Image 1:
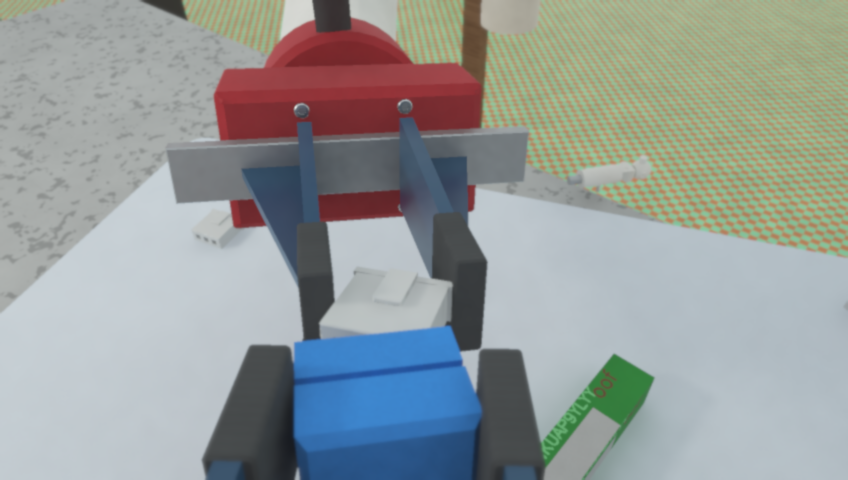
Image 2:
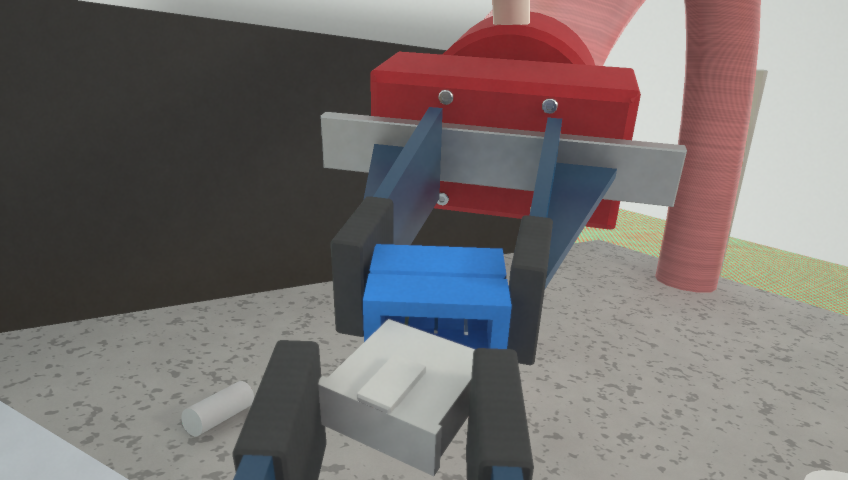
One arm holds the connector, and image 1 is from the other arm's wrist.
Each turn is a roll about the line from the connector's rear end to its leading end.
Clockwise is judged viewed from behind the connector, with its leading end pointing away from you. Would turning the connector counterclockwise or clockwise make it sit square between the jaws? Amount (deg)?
0°
